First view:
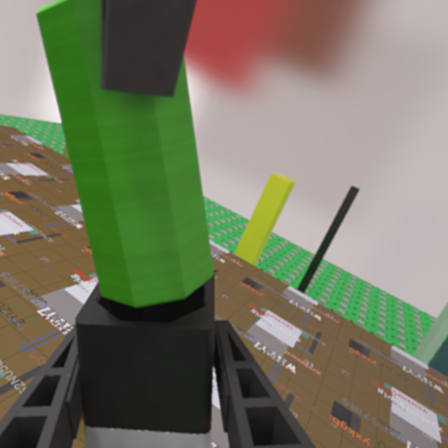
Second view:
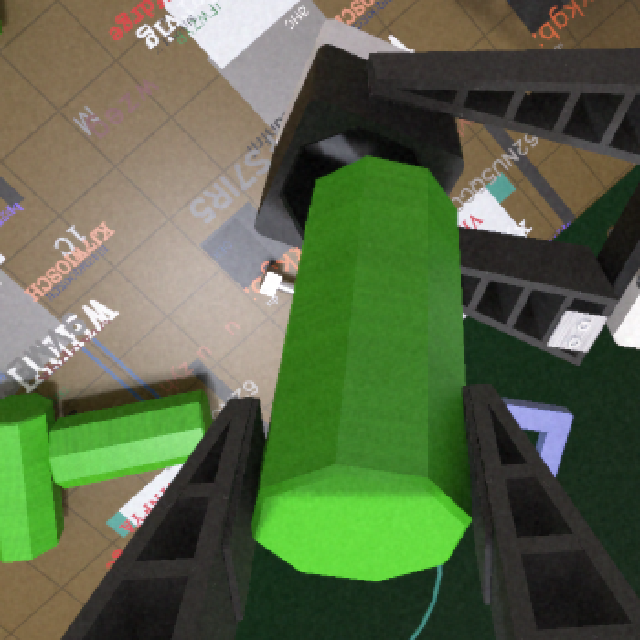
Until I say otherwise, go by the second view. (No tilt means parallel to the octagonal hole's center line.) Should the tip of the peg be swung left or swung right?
It should be swung left.

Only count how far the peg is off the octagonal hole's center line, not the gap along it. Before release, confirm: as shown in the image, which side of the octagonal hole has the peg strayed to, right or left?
Right

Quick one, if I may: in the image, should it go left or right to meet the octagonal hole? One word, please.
left

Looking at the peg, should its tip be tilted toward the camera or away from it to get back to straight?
away

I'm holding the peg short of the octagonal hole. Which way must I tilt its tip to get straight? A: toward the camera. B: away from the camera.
B
